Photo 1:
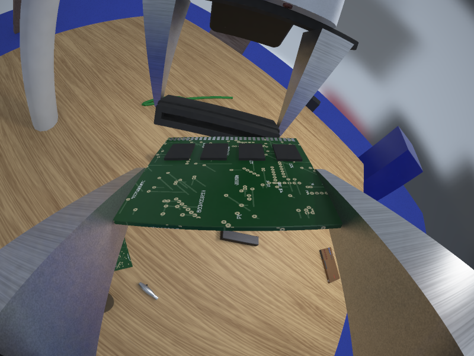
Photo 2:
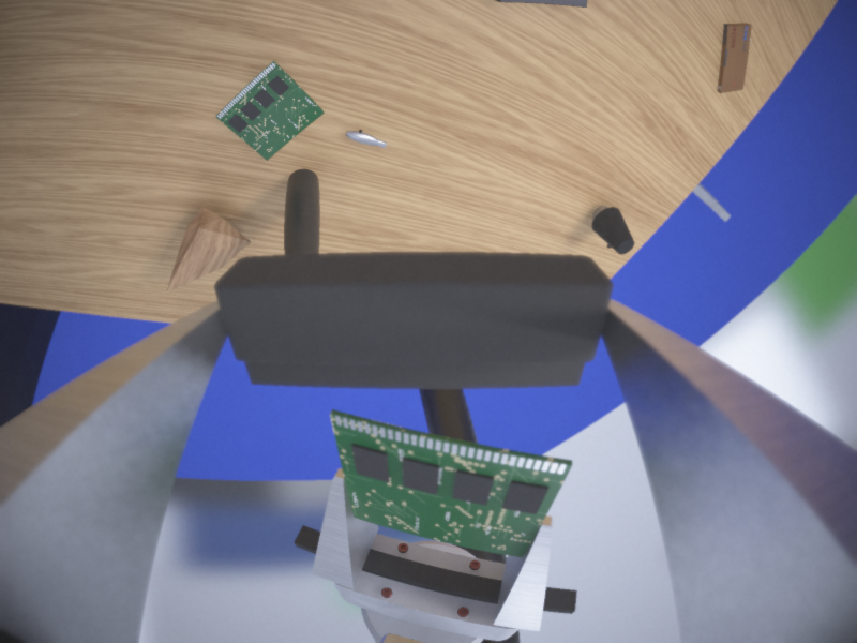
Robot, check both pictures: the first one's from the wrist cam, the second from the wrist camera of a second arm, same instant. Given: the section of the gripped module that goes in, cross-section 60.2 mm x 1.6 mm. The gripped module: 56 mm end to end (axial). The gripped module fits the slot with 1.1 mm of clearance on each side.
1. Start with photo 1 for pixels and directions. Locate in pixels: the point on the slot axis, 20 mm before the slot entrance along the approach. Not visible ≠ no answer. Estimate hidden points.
(213, 141)
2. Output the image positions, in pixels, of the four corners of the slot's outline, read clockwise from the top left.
(161, 112), (271, 139), (269, 144), (160, 119)
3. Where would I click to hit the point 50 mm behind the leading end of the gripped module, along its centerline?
(225, 211)
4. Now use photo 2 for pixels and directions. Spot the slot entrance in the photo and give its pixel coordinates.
(413, 371)
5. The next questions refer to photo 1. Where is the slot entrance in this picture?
(216, 127)
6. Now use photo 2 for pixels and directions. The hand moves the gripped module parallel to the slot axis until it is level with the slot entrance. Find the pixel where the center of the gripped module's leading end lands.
(450, 380)
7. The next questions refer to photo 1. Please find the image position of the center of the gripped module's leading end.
(231, 138)
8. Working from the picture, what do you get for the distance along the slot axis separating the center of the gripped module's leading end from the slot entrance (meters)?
0.0183 m
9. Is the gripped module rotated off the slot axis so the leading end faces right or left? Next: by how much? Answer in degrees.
right, 2°
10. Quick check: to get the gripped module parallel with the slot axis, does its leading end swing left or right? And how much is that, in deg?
left, 2°
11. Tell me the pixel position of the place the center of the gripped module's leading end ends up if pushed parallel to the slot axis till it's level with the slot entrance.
(231, 126)
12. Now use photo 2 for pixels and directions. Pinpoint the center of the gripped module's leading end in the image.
(447, 439)
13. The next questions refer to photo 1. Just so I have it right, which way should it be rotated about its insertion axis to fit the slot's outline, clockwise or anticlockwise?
Clockwise
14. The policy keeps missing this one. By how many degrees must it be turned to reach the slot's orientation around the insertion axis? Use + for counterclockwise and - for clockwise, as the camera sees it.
-15°
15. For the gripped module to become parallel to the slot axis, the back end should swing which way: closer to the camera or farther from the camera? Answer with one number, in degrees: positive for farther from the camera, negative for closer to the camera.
-1
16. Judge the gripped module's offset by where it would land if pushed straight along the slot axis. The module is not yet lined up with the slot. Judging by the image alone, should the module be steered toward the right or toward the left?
Toward the left
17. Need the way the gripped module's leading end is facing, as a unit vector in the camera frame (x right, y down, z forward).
[0.01, -0.54, 0.84]
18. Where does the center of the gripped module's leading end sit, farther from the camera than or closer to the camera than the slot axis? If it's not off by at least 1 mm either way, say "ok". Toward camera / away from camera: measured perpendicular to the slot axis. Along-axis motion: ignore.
closer
